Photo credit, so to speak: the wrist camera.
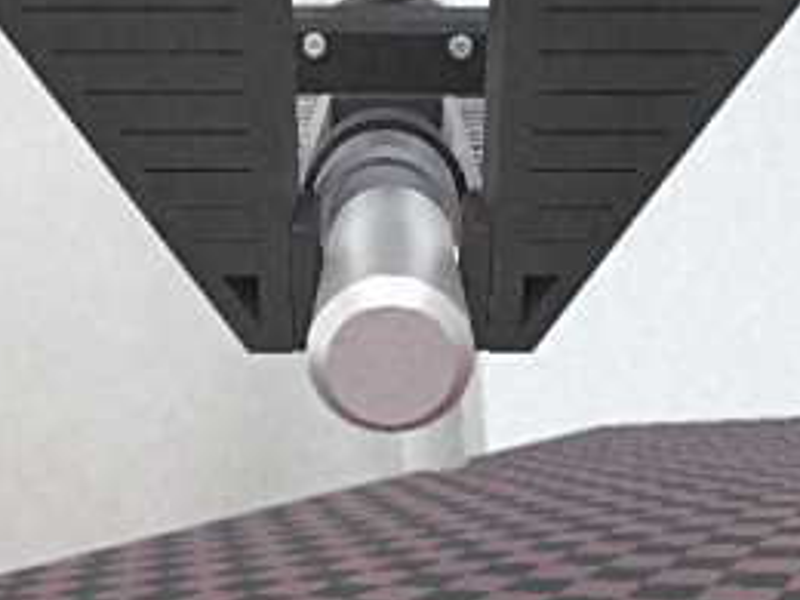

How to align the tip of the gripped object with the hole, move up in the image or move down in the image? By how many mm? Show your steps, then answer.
Tip at (390, 245), hole at (384, 225)
Gap along the axis ≈ 15.5 mm
Pushed straight in, it lands at (390, 215)
Its miss has a component of 9.9 px up in the image
Scale that way ≈ 6.61 px/mm
Offset = 9.9 / 6.61 = 1.5 mm
Answer: down, 1.5 mm

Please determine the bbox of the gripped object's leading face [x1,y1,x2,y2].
[343, 198, 437, 290]

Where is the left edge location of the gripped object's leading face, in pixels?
(343, 245)

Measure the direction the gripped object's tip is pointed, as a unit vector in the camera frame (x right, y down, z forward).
[0.00, -0.47, 0.88]

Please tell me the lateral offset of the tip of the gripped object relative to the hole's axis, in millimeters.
1.7 mm
